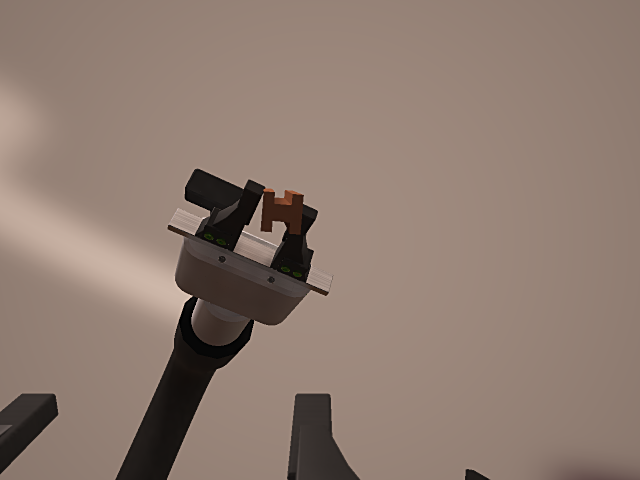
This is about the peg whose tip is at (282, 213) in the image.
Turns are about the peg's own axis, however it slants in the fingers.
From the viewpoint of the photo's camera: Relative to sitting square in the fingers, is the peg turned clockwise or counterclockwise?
Counterclockwise
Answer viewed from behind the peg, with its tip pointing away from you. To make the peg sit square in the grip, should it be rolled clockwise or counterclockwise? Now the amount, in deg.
Counterclockwise, 19 degrees
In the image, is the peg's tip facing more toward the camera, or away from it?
Toward
